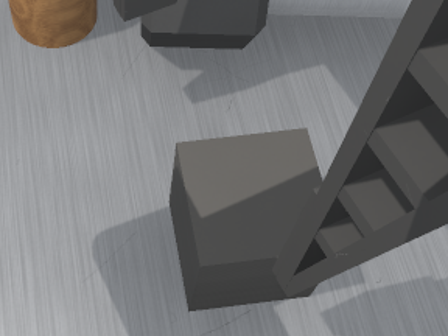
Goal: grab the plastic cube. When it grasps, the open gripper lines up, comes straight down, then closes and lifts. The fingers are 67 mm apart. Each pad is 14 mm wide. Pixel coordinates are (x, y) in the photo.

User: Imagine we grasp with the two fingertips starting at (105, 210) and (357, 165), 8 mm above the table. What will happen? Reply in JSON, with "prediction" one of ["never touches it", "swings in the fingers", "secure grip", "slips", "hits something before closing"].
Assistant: {"prediction": "secure grip"}
